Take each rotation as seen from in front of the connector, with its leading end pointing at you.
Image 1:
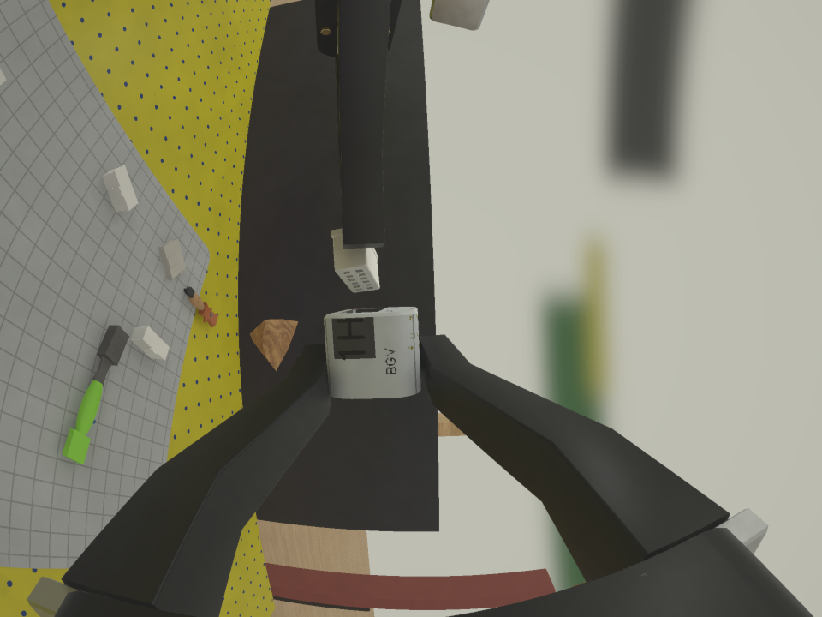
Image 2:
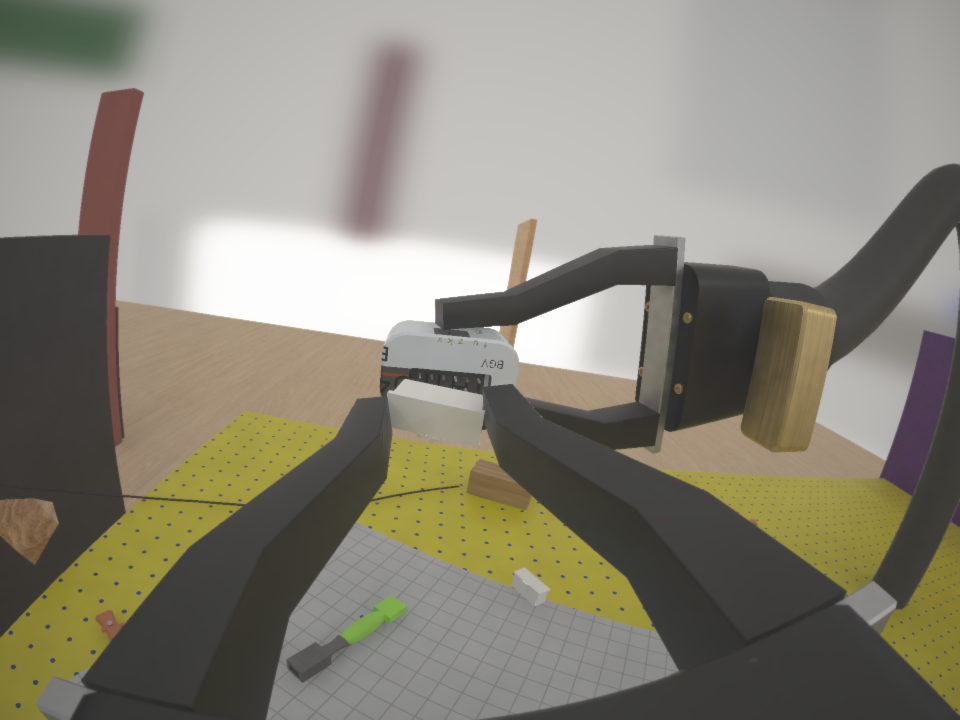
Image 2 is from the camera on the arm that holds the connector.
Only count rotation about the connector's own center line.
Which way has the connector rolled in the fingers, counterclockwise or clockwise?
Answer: counterclockwise
